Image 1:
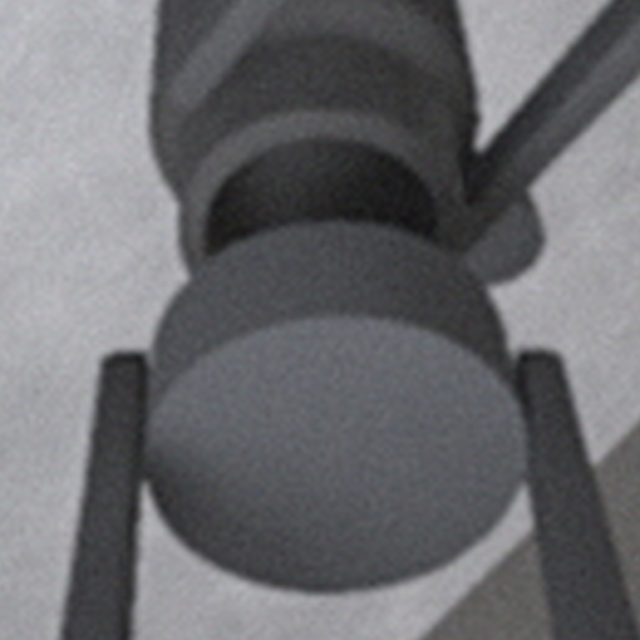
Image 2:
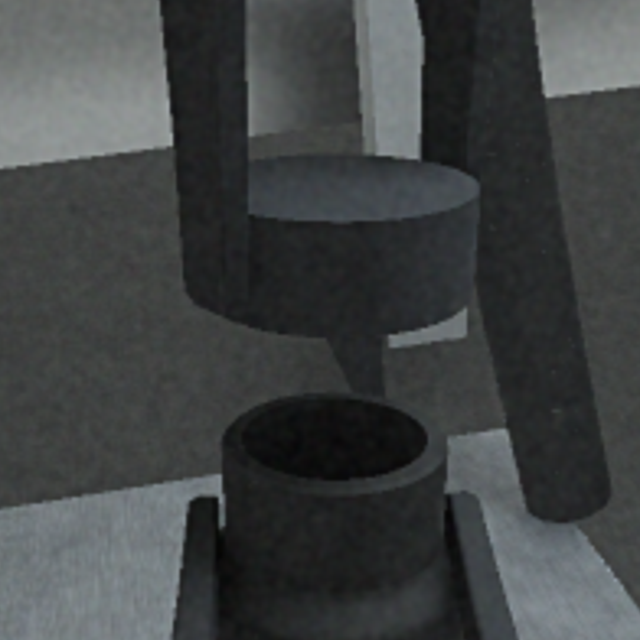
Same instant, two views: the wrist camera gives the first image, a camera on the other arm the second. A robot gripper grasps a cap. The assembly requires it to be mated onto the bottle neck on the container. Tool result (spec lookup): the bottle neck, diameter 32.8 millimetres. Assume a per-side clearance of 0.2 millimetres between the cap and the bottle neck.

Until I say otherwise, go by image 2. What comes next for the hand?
It's lined up and straight, so push it straight on.
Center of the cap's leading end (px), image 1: (329, 365)
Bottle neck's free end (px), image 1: (321, 235)
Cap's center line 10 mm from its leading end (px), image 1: (333, 432)
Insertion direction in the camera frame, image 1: [-0.04, -0.61, 0.79]
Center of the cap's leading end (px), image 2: (335, 290)
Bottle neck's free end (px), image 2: (334, 436)
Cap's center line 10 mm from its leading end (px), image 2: (336, 218)
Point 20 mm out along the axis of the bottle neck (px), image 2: (335, 305)
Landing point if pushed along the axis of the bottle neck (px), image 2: (334, 436)
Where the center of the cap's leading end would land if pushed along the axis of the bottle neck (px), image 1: (321, 235)
